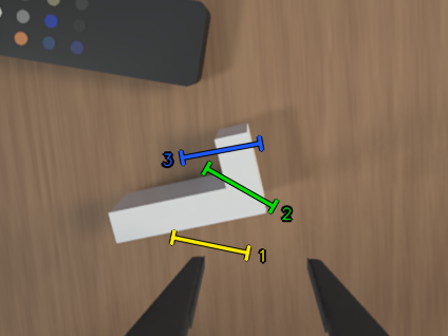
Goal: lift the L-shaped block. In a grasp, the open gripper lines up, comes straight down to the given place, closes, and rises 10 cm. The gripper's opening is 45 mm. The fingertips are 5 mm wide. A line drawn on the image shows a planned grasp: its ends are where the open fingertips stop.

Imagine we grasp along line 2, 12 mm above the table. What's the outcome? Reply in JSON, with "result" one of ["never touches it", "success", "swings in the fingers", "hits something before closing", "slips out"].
{"result": "success"}
